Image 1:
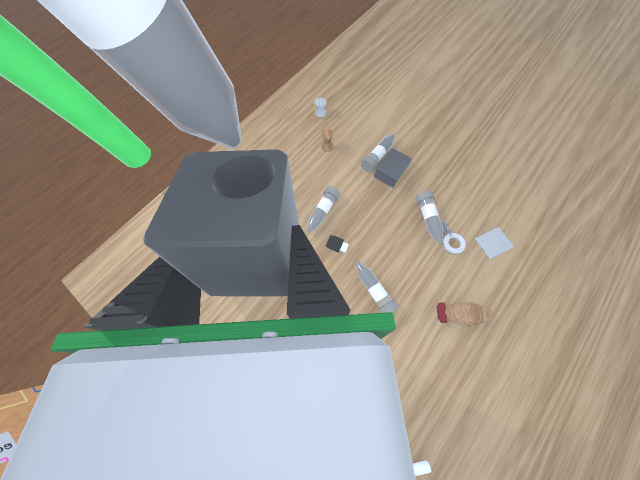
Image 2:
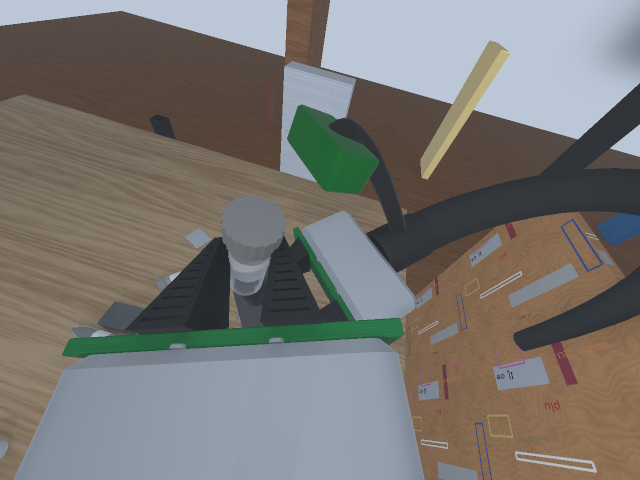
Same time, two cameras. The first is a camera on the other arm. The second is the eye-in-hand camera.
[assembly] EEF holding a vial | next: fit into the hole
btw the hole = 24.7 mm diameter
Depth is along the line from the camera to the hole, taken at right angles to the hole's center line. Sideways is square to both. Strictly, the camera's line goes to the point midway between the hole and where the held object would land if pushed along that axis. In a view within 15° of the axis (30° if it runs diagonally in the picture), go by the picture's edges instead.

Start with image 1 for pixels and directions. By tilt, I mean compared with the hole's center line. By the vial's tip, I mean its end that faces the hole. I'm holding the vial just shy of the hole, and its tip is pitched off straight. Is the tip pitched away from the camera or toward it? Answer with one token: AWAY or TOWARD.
AWAY
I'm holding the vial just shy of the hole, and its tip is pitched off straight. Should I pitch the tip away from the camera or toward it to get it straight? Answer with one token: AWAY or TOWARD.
TOWARD
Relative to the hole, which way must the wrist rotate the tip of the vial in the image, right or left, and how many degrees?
Left, 15 degrees
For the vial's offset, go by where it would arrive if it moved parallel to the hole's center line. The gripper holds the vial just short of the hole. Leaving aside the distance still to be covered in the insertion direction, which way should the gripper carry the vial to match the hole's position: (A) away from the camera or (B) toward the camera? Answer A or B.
B
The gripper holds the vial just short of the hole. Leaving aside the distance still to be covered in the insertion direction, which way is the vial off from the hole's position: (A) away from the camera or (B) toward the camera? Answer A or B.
A
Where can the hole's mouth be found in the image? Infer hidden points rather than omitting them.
[243, 175]
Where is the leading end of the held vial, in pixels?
[235, 142]
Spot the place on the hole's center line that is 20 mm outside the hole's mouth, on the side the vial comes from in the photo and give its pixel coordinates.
[223, 125]
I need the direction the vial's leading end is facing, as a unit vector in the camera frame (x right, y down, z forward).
[0.19, 0.20, 0.96]
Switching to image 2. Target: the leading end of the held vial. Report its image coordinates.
[244, 289]
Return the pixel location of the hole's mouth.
[256, 290]
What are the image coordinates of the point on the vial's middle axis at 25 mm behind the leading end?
[246, 276]
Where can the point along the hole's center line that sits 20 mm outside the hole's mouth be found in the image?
[247, 280]
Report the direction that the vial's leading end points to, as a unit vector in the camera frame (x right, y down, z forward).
[-0.30, 0.49, 0.82]
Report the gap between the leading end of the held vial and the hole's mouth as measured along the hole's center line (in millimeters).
10
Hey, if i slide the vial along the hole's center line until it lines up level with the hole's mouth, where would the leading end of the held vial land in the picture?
[249, 294]
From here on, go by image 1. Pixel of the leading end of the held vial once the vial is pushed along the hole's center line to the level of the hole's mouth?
[244, 165]
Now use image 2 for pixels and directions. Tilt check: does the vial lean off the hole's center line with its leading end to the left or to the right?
Left
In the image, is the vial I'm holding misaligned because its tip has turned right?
No
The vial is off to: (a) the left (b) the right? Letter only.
a
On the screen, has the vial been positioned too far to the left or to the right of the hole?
It has been positioned too far to the left.
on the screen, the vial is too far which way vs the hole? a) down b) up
a
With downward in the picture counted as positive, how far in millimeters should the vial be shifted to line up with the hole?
-3 mm
